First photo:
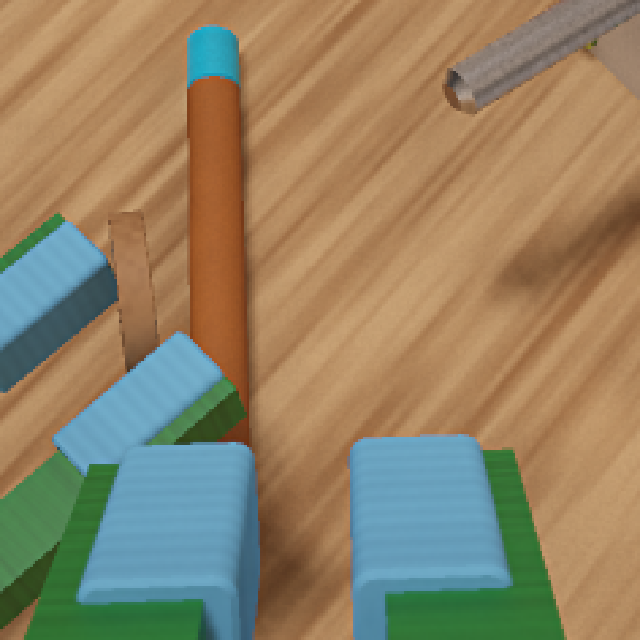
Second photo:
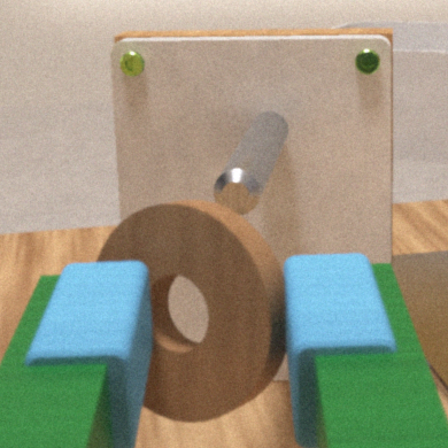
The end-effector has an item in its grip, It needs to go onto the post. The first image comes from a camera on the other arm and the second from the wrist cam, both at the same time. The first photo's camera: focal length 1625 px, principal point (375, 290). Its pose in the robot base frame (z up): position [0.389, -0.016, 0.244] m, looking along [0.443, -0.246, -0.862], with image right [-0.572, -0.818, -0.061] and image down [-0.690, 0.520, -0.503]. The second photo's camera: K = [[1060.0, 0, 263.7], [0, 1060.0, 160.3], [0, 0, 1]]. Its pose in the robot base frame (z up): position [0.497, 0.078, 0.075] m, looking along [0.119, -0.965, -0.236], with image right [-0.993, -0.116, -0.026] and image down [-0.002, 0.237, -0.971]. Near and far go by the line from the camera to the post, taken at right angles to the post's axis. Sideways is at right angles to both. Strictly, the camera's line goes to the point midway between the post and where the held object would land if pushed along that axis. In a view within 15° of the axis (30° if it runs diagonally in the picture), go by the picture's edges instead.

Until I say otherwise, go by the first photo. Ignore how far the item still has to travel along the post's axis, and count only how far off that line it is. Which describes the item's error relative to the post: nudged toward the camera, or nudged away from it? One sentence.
It's nudged toward the camera.
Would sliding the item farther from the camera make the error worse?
No
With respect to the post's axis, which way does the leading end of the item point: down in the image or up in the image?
Down
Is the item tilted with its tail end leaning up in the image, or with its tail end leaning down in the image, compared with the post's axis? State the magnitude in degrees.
25° up
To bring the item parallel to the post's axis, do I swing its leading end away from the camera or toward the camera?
Away
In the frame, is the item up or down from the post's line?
It's down from the line in the frame.
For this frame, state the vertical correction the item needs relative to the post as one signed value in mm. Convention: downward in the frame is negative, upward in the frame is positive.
+2.3 mm
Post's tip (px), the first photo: (451, 97)
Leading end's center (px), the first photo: (151, 297)
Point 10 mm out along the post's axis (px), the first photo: (403, 126)
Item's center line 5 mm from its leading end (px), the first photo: (119, 300)
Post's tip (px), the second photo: (235, 195)
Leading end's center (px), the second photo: (199, 305)
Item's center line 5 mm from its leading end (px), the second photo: (176, 313)
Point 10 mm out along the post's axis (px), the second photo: (227, 210)
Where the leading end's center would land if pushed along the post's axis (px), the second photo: (257, 183)
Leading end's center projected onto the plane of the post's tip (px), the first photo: (466, 104)
